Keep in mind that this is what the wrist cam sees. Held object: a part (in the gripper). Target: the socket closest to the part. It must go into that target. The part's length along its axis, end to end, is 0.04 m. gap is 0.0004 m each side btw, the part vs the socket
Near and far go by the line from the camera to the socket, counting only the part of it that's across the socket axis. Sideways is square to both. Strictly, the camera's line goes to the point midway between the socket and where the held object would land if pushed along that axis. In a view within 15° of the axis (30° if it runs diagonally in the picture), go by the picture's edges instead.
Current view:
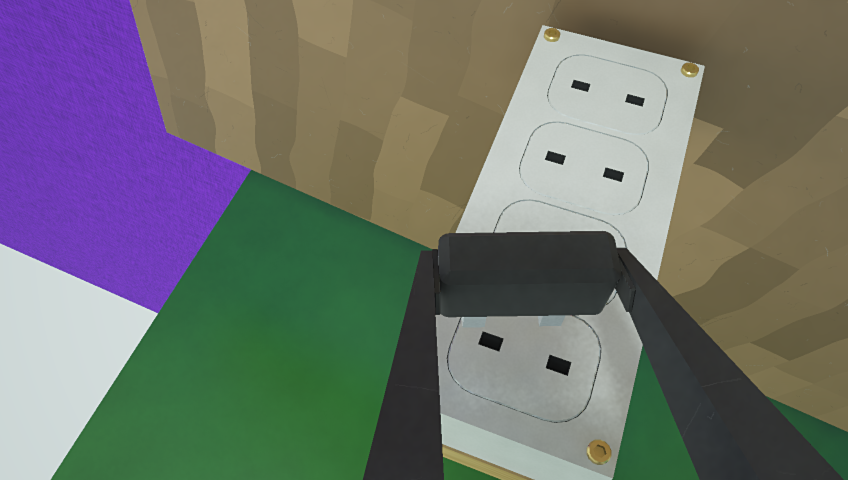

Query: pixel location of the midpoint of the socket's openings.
[524, 353]

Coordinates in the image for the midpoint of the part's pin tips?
[511, 321]

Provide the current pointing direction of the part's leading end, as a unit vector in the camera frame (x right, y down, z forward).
[0.00, 0.51, 0.86]

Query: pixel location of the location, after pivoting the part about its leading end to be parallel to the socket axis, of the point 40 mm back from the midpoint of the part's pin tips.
[529, 252]

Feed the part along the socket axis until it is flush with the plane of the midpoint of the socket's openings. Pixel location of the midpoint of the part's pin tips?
[504, 345]

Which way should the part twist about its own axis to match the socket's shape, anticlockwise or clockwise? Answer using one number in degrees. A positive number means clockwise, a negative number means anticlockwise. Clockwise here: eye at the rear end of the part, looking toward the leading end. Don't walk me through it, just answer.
21.9

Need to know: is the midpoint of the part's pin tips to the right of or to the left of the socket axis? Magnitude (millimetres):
Left, 6.7 mm

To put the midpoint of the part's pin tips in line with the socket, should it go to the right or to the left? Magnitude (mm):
Right, 6.7 mm
